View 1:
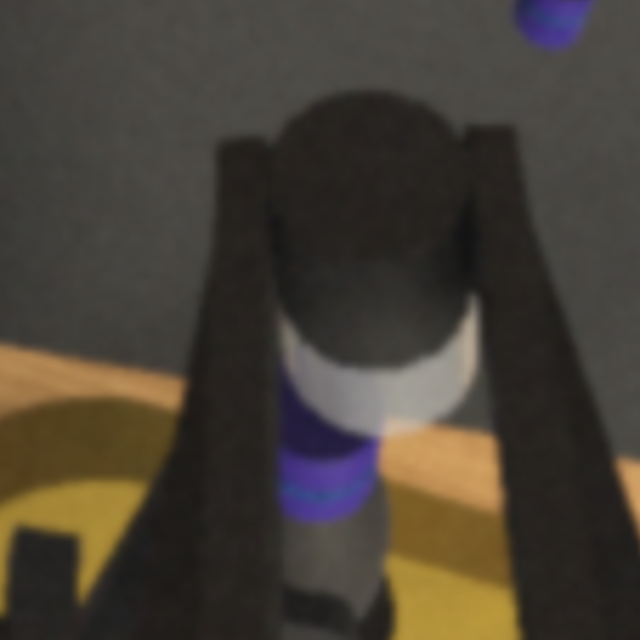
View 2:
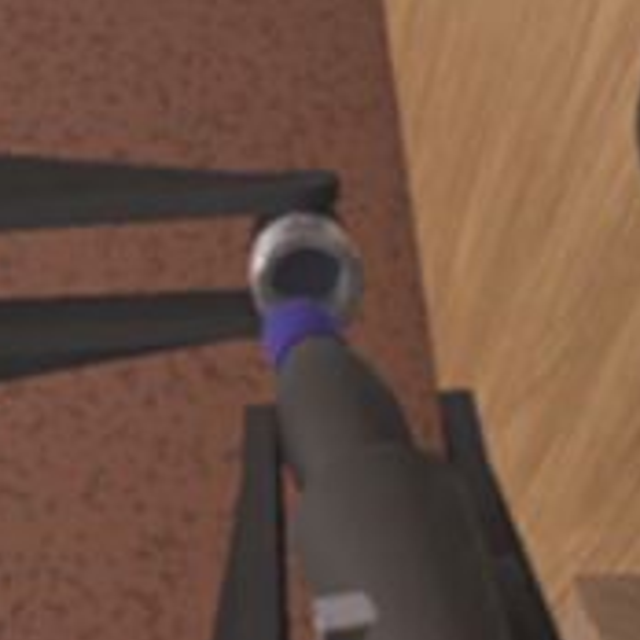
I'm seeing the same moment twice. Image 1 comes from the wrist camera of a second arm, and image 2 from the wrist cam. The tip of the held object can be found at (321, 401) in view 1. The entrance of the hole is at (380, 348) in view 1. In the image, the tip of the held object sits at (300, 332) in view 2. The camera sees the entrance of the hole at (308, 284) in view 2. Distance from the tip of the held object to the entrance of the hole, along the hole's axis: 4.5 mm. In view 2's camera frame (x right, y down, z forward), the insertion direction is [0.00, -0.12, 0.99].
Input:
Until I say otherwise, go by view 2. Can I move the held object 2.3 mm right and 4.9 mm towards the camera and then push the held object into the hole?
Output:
Not yet. Tilt the held object's rear end 5 degrees left and 6 degrees towards the camera, pivoting on its tip. Then make that move, and push it straight in.
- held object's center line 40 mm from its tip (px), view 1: (302, 578)
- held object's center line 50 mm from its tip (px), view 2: (385, 536)
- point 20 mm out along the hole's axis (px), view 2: (318, 332)
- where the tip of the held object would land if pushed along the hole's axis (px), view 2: (298, 321)
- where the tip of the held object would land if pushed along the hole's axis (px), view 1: (318, 372)
